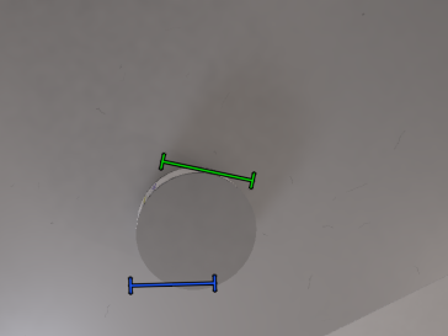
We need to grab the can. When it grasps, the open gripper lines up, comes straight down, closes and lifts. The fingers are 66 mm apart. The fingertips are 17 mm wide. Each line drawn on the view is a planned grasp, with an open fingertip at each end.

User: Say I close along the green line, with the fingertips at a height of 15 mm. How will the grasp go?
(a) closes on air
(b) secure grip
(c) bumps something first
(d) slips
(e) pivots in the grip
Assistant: d
